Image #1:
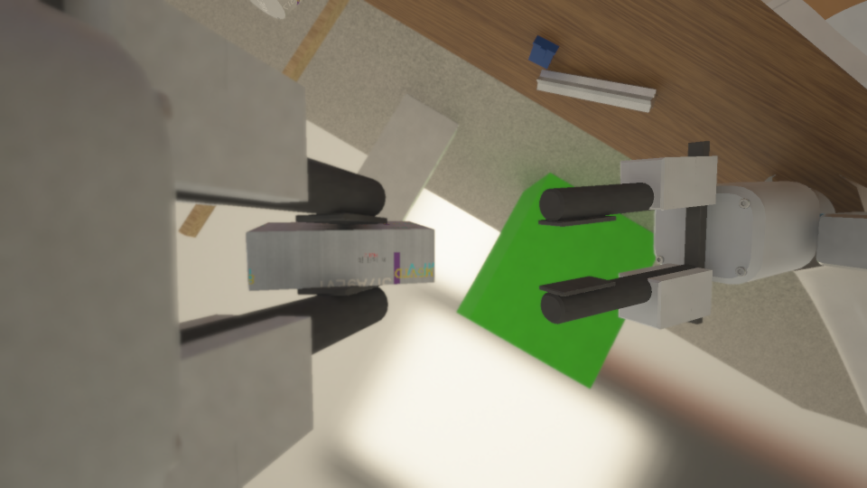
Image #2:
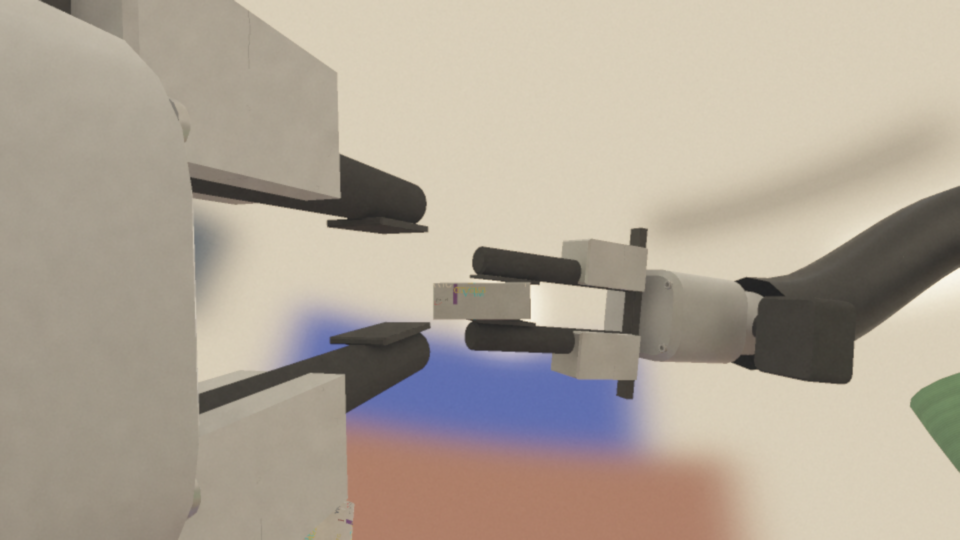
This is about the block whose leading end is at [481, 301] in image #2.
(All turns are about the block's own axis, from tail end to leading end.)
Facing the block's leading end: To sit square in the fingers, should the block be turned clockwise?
Yes

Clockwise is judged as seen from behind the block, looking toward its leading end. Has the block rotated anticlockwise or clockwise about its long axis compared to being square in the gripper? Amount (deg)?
Clockwise, 6°

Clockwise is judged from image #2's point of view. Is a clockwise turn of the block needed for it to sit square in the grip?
Yes

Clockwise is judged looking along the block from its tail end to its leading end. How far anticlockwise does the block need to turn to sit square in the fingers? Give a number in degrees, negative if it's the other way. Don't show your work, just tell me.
6
